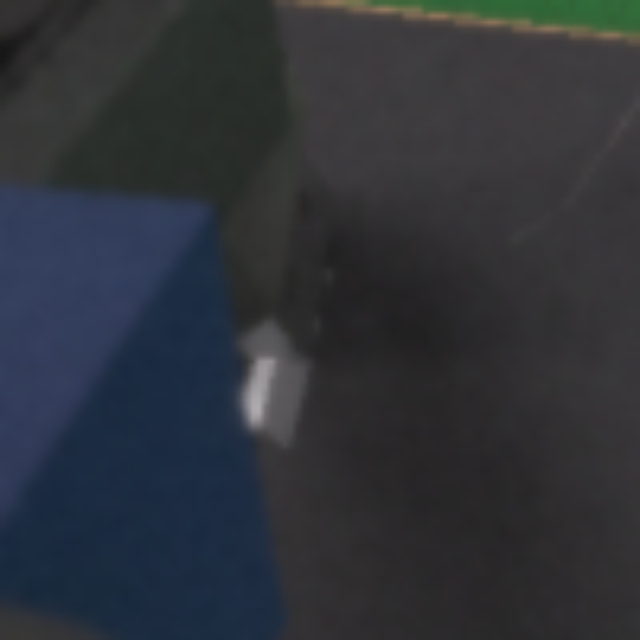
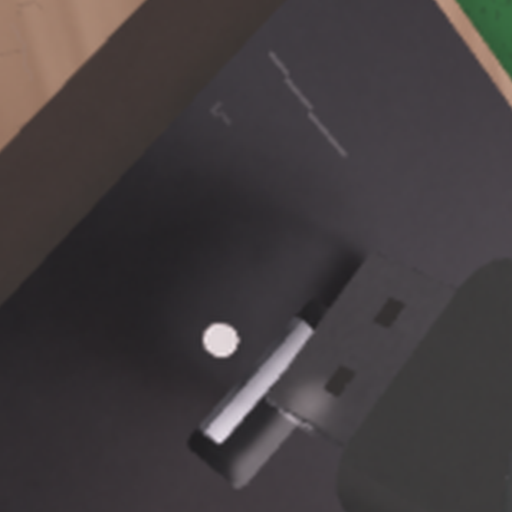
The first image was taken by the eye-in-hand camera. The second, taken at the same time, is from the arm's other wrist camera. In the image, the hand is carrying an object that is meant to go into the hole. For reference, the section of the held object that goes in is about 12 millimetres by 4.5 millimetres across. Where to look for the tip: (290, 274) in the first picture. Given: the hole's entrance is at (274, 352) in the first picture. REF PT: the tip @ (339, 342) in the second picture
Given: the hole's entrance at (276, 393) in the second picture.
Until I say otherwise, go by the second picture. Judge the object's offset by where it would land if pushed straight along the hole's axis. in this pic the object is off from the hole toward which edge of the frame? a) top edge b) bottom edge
a
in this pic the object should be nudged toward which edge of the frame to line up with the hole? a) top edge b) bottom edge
b
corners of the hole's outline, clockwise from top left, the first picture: (261, 257), (334, 269), (289, 450), (215, 437)
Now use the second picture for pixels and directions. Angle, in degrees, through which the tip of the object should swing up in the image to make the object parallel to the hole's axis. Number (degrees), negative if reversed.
0
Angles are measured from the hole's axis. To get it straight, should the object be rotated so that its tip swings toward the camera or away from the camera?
Away from the camera
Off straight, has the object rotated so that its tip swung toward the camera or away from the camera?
Toward the camera
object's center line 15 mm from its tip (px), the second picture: (473, 410)
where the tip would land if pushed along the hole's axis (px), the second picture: (330, 338)
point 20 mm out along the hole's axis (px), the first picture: (162, 232)
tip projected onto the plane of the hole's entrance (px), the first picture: (296, 281)
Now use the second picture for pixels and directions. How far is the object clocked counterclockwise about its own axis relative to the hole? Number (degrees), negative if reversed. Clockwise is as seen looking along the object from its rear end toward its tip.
5
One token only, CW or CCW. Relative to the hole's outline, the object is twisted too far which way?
CCW
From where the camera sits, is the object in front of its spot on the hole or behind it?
behind
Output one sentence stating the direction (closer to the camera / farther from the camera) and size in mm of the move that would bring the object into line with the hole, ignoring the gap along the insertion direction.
Move it 2 mm closer to the camera.
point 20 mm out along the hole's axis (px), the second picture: (445, 487)
